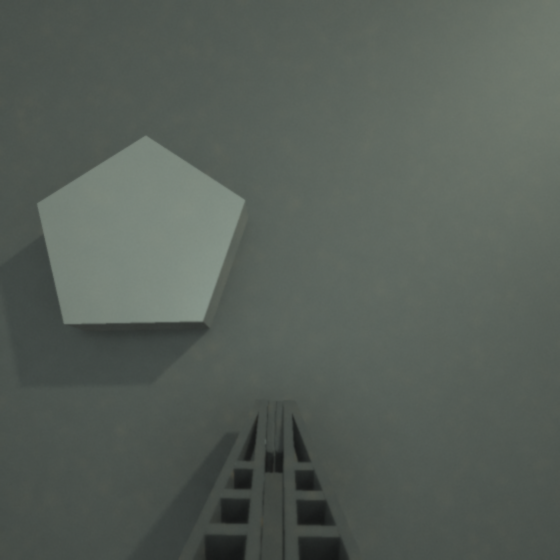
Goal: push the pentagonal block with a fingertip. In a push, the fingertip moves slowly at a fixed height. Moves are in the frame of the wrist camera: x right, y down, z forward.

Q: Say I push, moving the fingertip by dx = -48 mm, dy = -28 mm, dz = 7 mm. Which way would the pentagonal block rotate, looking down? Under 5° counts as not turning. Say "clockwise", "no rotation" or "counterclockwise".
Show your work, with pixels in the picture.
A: The push goes from (275, 410) to (111, 308).
In the picture, it goes mostly left.
The center of mass is at (146, 241).
The push's line passes below the center of mass.
Pushing left, below the center of mass, turns it clockwise.
Answer: clockwise

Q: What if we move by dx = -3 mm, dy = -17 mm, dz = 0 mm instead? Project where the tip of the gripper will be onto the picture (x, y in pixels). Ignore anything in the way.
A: (266, 347)
